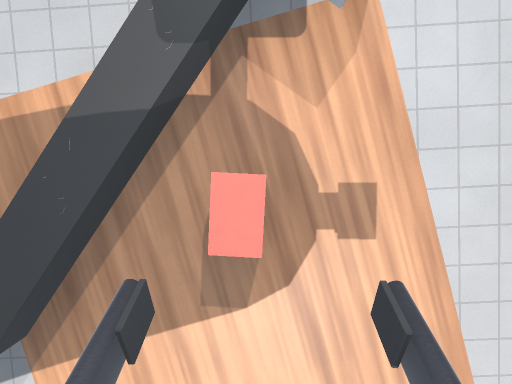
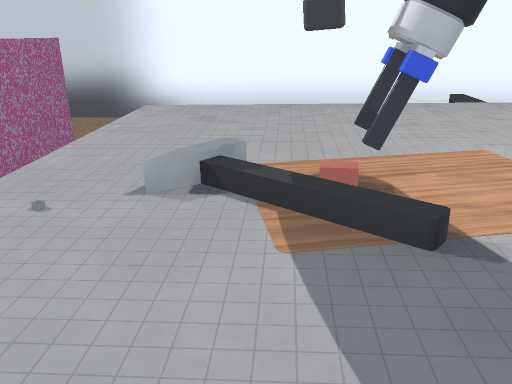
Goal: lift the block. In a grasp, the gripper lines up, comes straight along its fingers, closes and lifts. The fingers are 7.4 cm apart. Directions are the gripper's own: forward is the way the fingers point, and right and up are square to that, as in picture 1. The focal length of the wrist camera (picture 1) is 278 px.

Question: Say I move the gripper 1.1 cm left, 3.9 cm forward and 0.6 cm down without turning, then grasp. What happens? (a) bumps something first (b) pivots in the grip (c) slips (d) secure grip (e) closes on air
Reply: d
